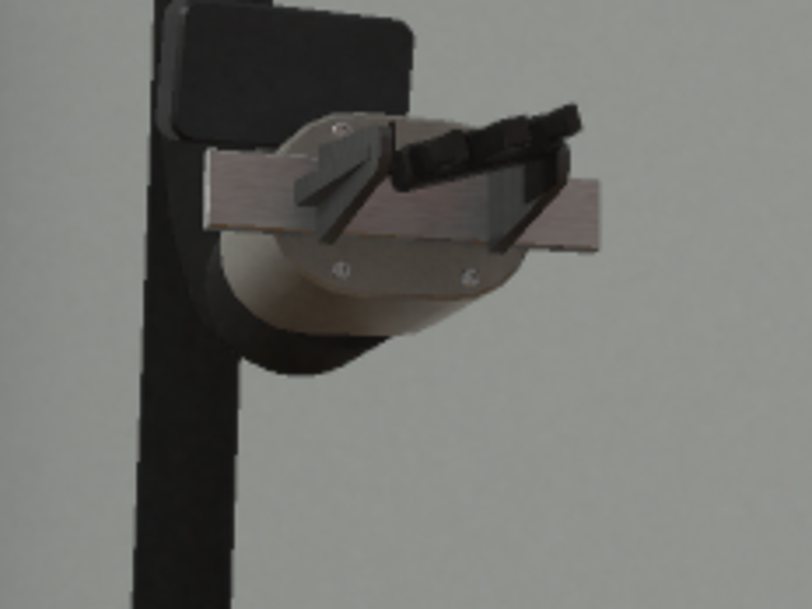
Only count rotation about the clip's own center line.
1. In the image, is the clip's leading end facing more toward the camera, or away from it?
Toward

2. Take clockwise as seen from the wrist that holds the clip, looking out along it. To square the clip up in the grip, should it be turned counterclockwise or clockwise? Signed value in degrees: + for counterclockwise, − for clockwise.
+18

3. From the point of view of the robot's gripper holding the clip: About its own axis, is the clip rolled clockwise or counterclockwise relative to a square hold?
Clockwise

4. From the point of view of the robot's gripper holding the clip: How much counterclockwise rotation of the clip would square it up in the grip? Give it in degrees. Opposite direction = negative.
+18

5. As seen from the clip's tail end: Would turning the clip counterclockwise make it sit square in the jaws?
Yes
